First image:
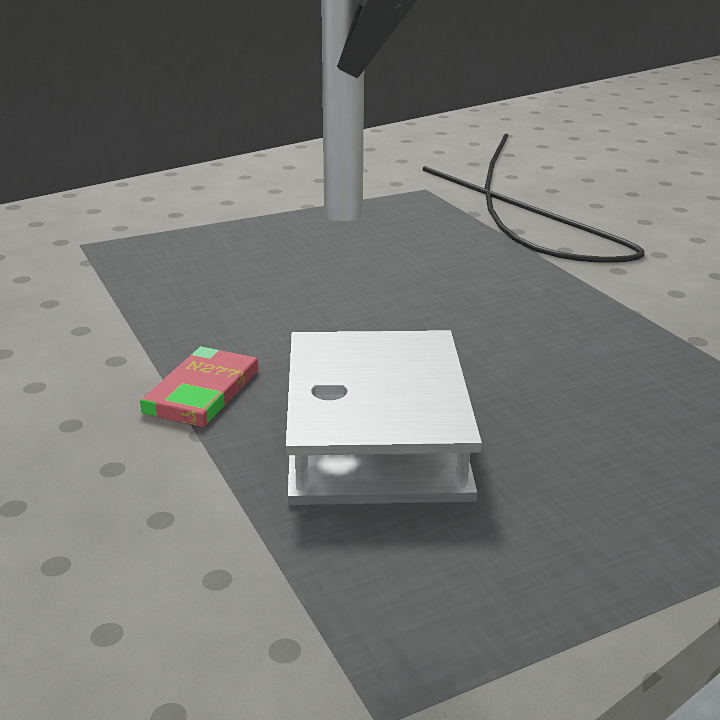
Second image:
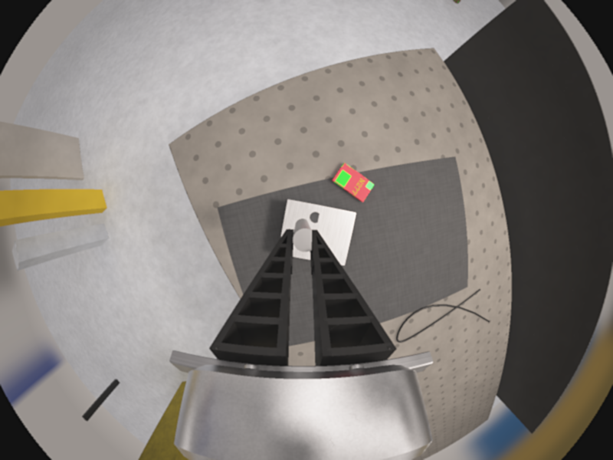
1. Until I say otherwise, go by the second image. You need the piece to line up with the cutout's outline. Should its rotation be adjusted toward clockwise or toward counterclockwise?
It should be adjusted toward clockwise.
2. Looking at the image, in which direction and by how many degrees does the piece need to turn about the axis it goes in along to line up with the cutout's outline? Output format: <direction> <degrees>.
clockwise 9
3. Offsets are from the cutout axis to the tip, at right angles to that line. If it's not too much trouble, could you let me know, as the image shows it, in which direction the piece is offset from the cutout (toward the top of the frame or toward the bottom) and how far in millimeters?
Toward the bottom of the frame, 2 mm
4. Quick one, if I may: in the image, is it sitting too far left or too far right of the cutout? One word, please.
left
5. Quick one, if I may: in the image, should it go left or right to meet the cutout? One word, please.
right
